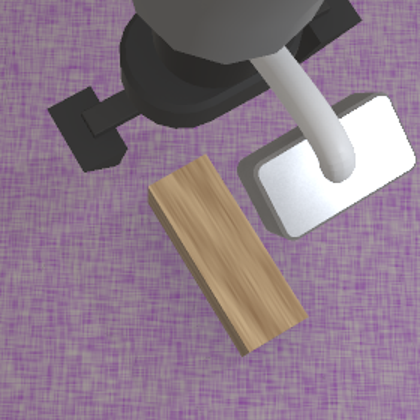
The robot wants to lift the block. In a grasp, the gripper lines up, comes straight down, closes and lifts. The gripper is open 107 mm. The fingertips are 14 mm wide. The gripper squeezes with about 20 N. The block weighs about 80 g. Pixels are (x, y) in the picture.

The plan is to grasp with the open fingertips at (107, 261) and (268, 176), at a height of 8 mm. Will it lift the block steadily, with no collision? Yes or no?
Yes
